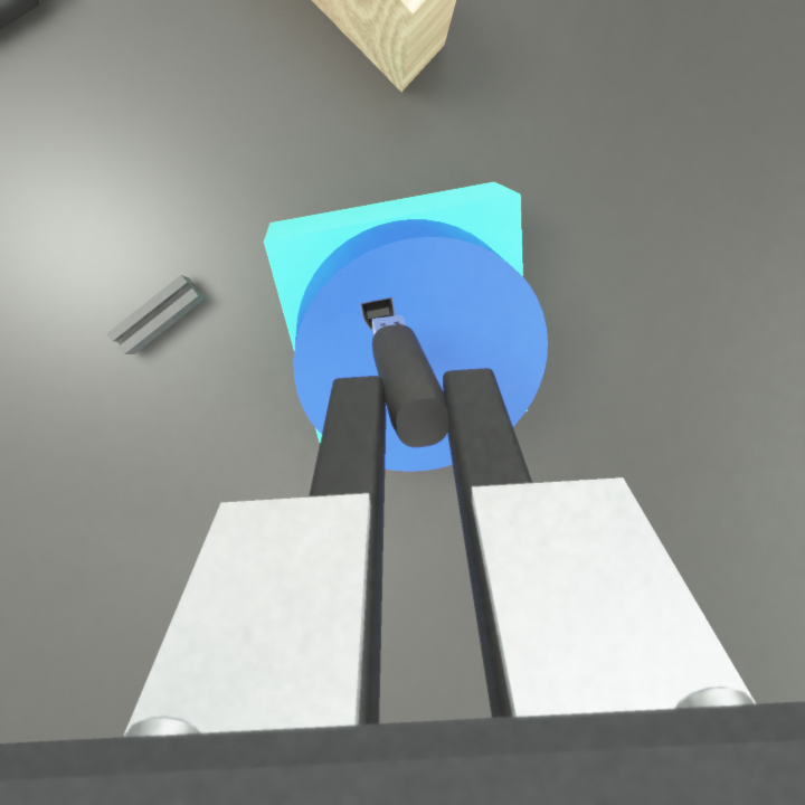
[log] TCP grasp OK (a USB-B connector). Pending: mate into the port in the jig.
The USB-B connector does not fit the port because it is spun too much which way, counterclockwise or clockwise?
clockwise

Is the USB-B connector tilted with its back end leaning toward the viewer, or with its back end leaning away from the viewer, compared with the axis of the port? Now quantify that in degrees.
Toward, 2°

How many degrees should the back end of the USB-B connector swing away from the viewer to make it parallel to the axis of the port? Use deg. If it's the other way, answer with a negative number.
2

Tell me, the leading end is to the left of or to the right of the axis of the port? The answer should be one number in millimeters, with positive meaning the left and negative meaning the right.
-1

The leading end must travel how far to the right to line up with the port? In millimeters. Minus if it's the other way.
-1

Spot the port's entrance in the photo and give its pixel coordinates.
[378, 314]

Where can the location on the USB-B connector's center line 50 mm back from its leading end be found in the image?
[422, 422]

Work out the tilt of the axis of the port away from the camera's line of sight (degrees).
21°

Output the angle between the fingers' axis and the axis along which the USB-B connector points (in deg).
8°

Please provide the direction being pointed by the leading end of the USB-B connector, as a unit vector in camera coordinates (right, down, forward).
[-0.15, -0.46, 0.87]

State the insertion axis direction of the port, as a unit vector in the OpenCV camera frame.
[-0.14, -0.49, 0.86]

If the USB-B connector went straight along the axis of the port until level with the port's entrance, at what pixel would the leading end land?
[382, 311]
